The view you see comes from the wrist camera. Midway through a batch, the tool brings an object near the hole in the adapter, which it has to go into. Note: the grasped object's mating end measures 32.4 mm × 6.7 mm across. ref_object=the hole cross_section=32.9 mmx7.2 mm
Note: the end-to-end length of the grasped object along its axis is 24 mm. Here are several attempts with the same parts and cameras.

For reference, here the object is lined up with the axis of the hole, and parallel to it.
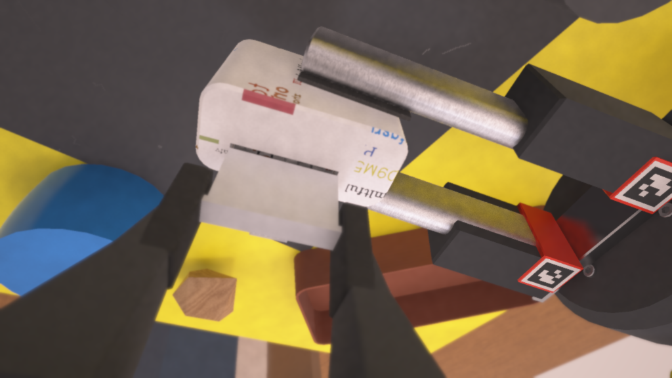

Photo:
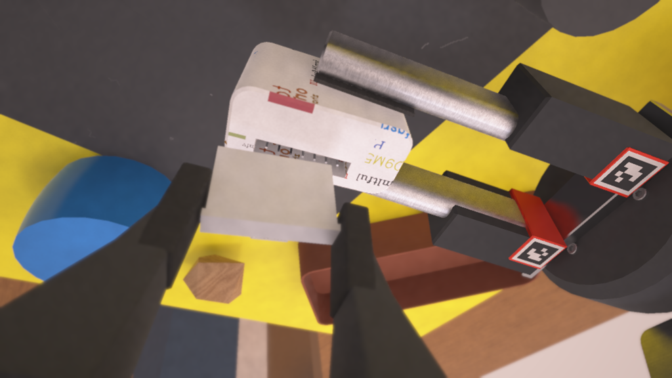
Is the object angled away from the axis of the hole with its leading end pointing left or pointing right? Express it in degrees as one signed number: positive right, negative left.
-6
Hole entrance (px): x=302, y=159

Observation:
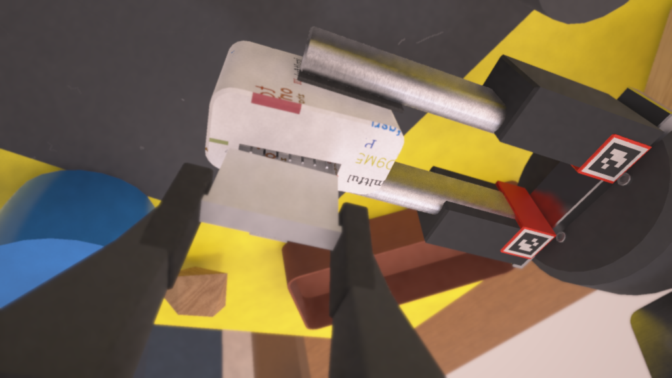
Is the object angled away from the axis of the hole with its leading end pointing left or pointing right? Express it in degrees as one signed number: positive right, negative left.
6
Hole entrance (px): x=290, y=163

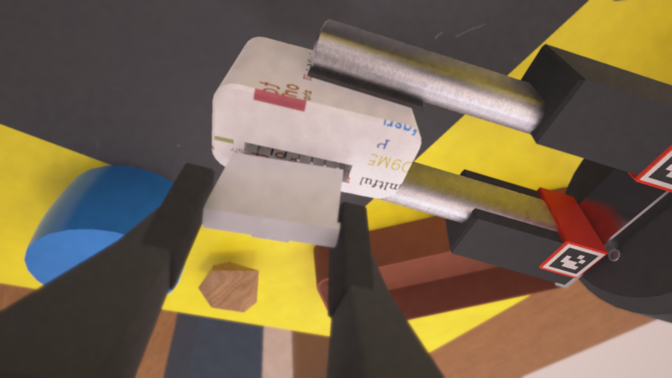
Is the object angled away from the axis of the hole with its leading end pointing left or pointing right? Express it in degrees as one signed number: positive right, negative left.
4
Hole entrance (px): x=297, y=163

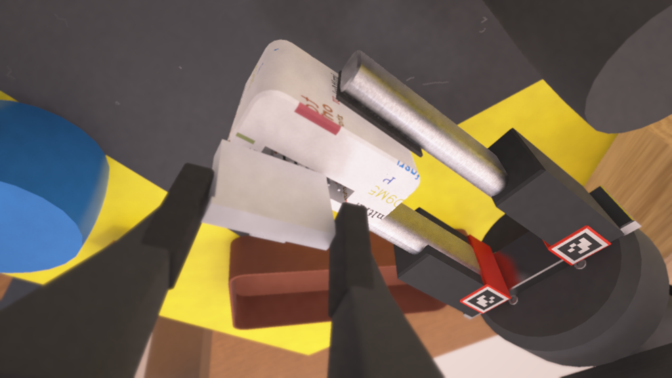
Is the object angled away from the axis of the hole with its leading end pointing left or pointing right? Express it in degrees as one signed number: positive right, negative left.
-6
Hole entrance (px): x=306, y=177

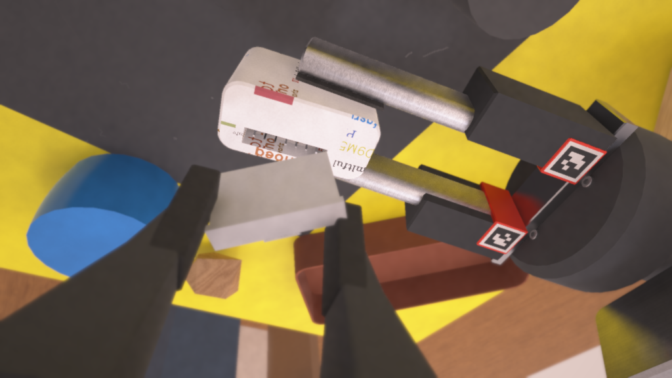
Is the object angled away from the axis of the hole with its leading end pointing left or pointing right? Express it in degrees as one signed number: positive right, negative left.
-9
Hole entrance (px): x=285, y=146
